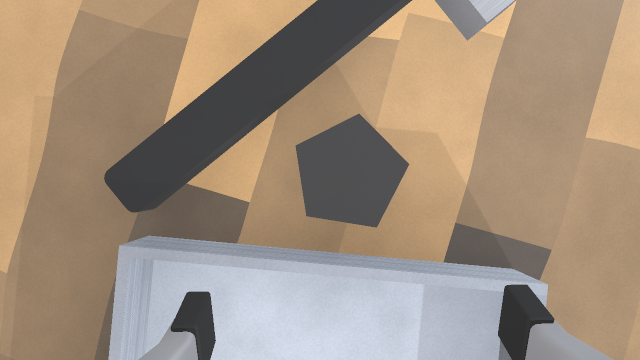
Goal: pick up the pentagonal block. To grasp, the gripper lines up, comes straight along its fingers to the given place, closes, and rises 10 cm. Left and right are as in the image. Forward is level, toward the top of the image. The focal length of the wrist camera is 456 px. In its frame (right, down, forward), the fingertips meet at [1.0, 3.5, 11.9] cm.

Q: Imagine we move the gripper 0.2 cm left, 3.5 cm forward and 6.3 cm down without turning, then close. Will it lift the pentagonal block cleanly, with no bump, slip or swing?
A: Yes.

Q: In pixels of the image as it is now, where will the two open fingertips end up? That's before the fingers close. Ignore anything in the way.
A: [245, 182] and [432, 178]
